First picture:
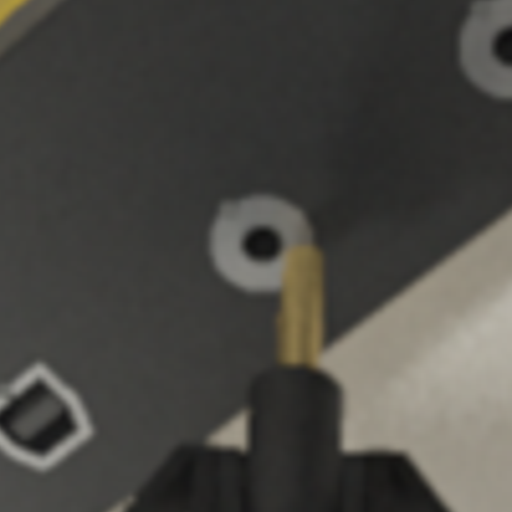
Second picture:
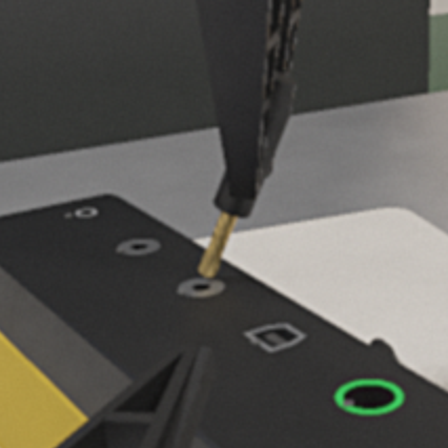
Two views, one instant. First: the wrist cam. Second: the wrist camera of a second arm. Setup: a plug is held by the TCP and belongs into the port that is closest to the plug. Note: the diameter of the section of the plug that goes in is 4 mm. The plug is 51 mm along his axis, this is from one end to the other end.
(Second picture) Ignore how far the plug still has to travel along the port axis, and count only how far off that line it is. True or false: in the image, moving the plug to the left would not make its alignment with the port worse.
True
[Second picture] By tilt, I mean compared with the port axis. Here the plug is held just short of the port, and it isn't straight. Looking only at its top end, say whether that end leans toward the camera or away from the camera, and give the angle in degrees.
Toward the camera, 7°
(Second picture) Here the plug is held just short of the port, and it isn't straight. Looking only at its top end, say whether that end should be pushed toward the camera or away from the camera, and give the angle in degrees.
Away from the camera, 7°
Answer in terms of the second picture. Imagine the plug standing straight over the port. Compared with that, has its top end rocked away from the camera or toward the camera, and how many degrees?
Toward the camera, 7 degrees.
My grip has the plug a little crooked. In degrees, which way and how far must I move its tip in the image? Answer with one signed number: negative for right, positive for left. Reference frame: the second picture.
-22°
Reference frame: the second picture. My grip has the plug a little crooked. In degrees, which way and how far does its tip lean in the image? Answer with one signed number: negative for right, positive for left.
22°
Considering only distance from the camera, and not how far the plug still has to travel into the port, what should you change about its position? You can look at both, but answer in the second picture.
Move it closer to the camera
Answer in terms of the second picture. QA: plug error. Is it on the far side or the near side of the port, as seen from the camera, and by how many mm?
Far side, 4 mm
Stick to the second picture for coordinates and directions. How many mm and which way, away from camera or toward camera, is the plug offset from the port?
4 mm away from the camera.
